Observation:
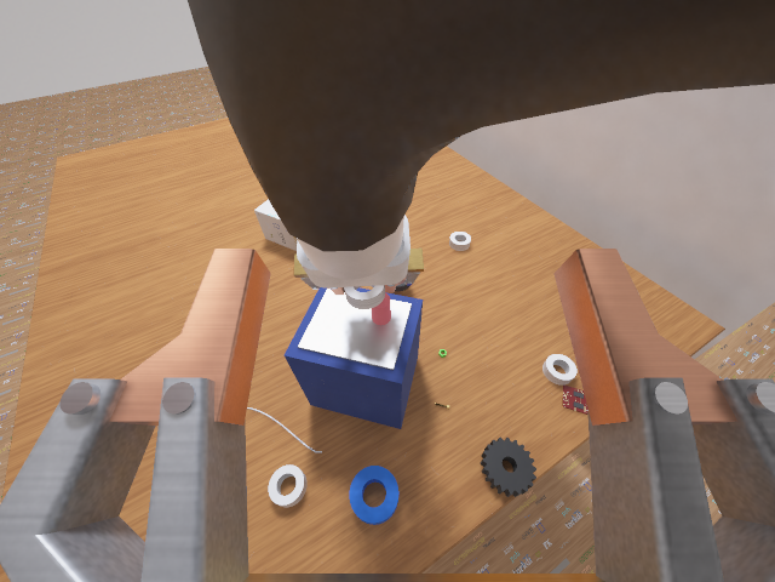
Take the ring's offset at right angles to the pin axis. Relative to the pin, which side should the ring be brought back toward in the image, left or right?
Right
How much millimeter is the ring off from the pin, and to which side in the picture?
13.1 mm to the left
